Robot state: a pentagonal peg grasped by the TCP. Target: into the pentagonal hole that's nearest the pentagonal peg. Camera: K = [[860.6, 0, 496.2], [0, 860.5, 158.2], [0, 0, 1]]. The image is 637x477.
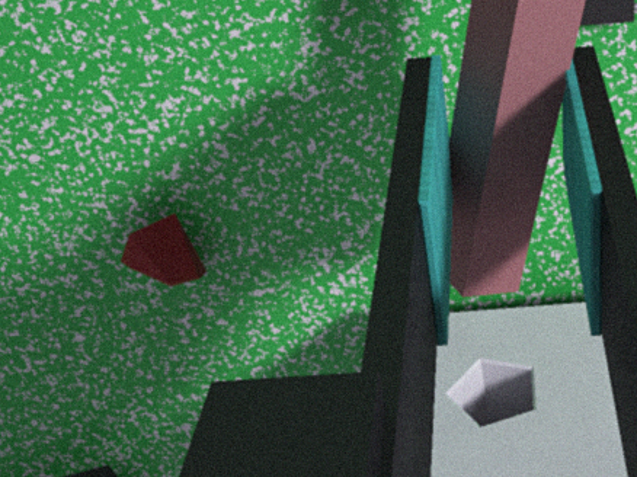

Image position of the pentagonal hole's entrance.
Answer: (494, 390)
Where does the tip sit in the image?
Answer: (478, 268)
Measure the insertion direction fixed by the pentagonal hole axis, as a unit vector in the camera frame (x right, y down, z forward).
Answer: [0.09, 0.86, 0.50]
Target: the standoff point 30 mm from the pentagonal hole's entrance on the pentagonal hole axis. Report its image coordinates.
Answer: (479, 267)
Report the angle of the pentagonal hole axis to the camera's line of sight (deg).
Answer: 45.0
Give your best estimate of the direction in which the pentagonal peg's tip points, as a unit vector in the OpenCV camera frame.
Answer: [-0.16, 0.84, 0.51]
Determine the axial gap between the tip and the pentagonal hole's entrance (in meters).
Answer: 0.0327
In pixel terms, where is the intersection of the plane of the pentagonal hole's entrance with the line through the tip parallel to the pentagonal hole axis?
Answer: (495, 404)
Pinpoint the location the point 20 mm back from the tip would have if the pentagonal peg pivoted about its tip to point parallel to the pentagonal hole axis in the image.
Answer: (465, 169)
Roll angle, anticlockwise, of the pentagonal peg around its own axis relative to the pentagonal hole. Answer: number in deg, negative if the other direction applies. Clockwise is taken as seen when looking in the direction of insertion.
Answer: 0.6
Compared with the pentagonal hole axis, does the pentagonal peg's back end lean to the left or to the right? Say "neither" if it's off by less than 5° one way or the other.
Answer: right
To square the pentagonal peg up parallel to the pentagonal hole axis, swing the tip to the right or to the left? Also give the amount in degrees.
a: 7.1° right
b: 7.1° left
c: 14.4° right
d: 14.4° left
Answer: c
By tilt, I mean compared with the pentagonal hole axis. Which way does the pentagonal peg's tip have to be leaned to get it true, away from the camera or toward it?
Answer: Toward
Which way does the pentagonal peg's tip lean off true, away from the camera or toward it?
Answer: Away
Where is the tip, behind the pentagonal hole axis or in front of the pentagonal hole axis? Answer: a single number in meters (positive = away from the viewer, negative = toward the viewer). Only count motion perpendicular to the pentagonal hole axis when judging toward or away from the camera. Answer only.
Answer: -0.0036
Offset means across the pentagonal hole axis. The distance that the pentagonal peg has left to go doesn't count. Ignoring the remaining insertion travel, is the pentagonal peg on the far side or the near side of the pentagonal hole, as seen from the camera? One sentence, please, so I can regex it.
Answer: It is on the near side.
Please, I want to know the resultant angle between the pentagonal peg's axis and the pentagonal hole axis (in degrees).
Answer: 14.6
